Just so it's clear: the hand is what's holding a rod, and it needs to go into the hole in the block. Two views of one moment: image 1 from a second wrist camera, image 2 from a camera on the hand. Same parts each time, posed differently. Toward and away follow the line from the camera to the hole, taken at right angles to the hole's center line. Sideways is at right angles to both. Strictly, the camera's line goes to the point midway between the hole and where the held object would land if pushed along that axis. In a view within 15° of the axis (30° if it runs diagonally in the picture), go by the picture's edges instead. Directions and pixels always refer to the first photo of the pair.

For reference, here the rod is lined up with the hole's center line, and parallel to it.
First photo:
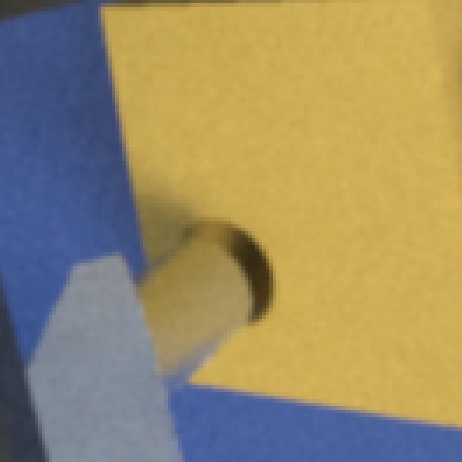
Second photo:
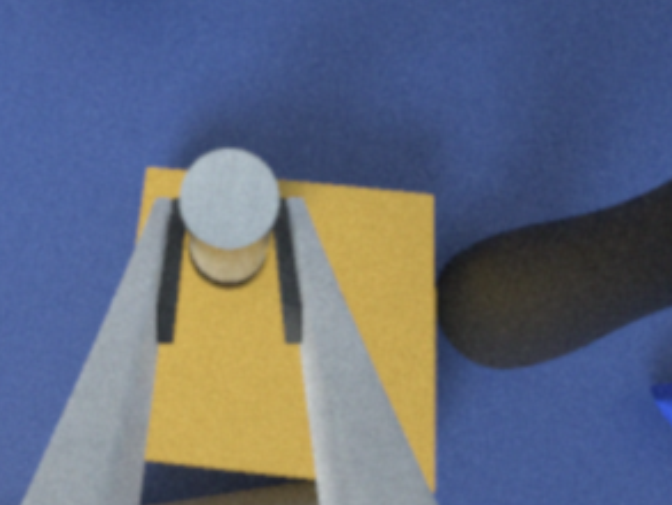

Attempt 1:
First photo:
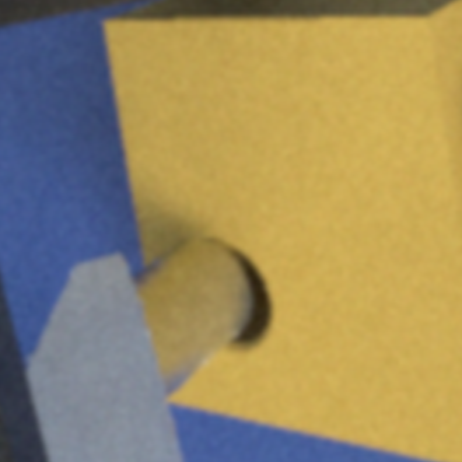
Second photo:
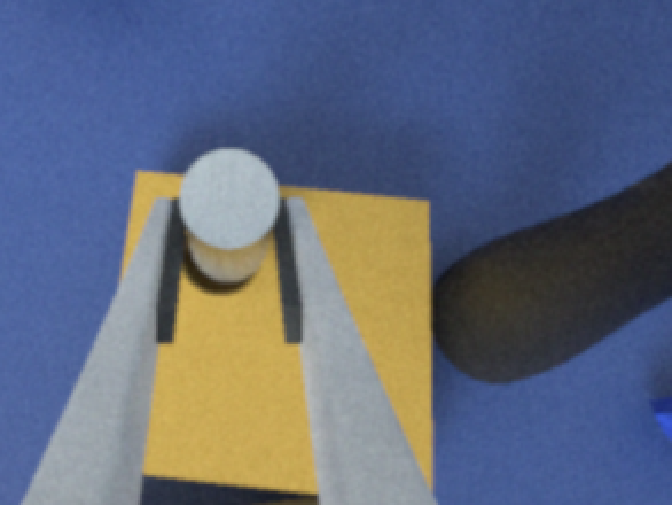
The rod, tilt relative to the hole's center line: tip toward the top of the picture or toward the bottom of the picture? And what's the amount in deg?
3.0° up
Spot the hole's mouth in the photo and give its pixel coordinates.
(223, 294)
